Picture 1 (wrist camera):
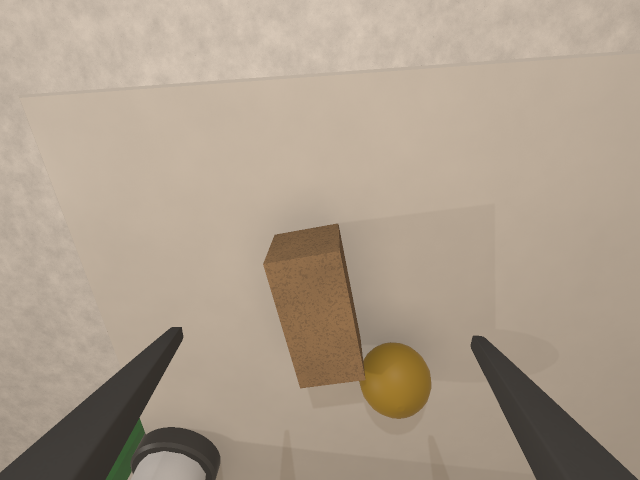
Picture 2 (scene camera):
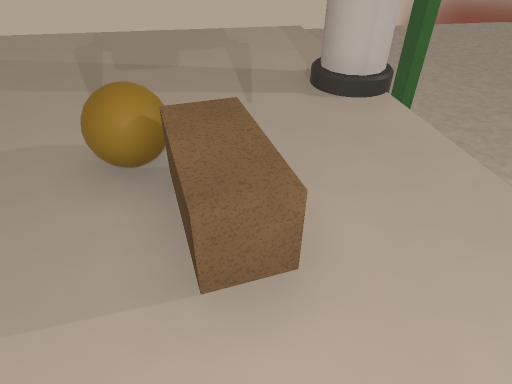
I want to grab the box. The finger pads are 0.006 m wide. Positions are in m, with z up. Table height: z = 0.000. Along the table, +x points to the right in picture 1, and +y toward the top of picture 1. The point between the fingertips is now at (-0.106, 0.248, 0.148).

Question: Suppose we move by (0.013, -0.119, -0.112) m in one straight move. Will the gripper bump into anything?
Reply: Yes

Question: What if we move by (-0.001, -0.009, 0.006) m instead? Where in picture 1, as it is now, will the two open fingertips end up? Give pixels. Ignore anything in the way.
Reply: (175, 363) and (469, 373)

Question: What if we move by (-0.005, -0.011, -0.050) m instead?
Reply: (214, 286) and (420, 291)

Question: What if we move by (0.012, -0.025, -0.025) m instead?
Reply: (238, 342) and (468, 349)

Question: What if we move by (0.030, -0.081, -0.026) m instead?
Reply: (283, 427) and (484, 434)
